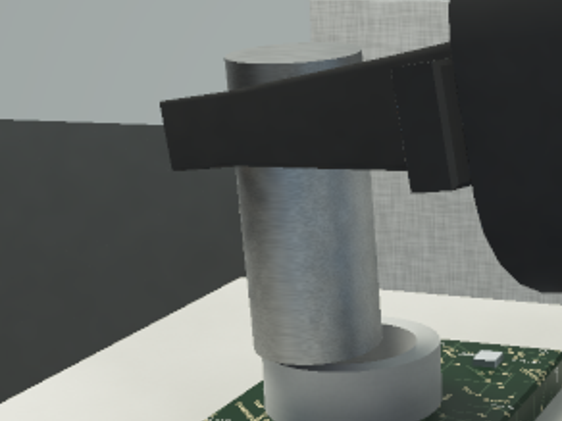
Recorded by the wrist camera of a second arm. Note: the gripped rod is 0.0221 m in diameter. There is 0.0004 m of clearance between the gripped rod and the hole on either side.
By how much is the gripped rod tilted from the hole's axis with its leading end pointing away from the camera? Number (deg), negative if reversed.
2
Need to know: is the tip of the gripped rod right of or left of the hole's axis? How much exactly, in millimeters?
left, 5.7 mm
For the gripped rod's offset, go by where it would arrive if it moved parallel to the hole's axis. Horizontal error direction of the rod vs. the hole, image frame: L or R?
L
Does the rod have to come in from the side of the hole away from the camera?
No
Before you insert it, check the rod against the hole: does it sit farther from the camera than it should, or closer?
Closer
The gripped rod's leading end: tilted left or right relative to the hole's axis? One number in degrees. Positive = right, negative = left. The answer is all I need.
2
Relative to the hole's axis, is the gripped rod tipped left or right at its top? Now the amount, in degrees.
left, 2°
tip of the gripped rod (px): (318, 341)
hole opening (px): (351, 342)
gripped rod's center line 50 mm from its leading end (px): (293, 53)
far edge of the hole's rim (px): (350, 322)
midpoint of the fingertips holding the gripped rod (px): (254, 121)
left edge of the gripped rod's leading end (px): (254, 346)
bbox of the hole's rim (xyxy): [285, 322, 416, 363]
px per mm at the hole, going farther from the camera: 1.8
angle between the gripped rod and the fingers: 80°
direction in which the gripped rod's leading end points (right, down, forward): [0.03, 0.96, 0.29]
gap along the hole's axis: 1.6 mm
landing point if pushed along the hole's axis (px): (319, 350)
